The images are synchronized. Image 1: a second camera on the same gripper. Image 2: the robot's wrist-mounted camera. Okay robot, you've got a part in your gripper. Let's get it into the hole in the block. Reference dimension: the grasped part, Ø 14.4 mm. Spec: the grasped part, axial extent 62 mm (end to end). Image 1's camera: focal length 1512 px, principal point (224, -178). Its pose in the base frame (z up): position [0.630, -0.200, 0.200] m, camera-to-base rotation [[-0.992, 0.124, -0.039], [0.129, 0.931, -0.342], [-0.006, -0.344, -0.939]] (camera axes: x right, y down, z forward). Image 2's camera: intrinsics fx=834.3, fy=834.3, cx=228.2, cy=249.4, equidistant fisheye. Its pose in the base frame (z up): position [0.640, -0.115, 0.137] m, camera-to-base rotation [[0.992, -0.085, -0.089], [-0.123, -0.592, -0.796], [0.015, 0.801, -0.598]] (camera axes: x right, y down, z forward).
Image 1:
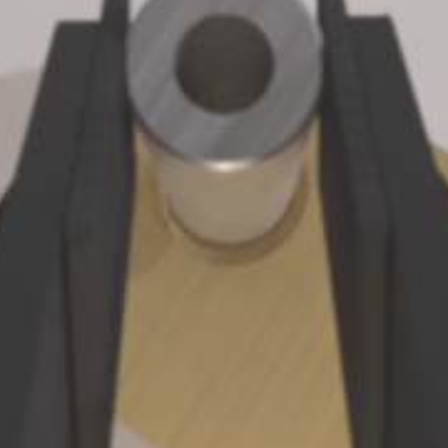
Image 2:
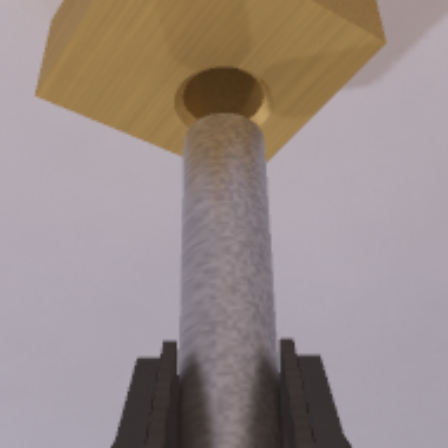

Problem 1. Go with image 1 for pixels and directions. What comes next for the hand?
It's lined up and straight, so slide it straight in.
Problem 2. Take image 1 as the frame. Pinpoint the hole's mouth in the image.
(229, 182)
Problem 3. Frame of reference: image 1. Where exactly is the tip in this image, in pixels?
(229, 173)
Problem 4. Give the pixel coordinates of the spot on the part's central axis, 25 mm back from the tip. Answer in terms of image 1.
(227, 140)
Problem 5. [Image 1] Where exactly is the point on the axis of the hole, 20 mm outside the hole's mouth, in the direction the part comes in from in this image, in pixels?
(228, 159)
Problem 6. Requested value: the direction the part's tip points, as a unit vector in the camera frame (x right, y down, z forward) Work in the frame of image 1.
[0.01, 0.34, 0.94]
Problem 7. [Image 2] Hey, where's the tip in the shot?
(224, 142)
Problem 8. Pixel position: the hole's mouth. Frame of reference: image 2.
(223, 103)
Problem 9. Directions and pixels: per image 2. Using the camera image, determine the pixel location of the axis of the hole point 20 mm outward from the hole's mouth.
(224, 184)
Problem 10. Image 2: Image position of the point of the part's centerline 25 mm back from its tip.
(226, 255)
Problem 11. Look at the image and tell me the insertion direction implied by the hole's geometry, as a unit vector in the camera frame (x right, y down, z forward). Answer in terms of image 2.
[-0.02, -0.80, 0.60]
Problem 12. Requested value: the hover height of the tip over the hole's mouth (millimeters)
10.4
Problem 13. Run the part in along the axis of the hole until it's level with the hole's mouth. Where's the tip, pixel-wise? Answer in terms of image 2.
(223, 102)
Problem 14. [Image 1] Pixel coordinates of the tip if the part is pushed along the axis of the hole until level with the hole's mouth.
(229, 185)
